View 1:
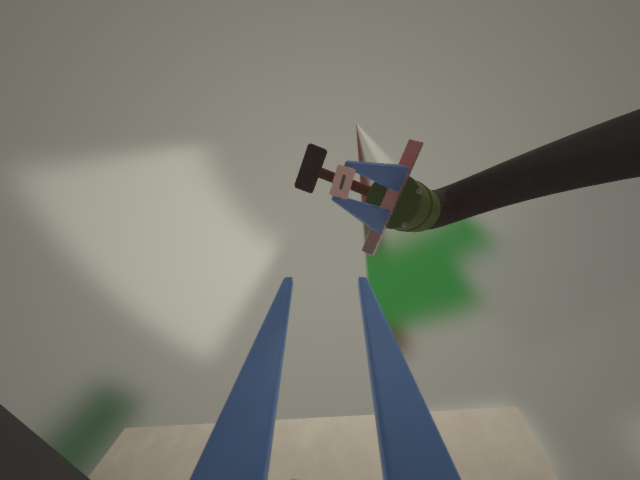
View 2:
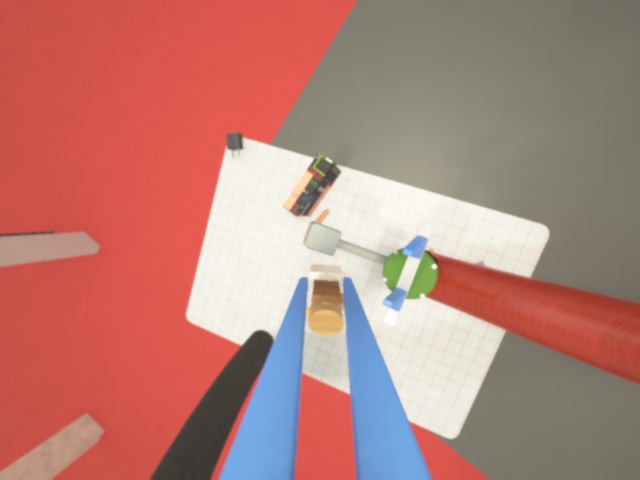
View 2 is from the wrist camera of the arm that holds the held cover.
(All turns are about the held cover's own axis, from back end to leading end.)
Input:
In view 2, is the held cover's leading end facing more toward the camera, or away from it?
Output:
away
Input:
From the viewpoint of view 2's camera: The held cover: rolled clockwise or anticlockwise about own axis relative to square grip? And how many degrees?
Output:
clockwise, 4.6°
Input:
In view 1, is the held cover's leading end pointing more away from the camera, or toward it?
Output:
toward
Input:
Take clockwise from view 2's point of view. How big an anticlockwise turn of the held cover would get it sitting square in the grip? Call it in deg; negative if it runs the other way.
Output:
4.6
